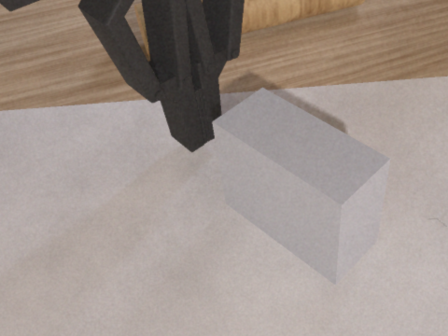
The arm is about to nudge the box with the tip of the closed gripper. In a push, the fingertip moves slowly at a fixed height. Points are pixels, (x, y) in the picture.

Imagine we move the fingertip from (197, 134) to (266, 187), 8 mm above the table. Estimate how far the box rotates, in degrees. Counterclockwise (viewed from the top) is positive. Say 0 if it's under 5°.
0
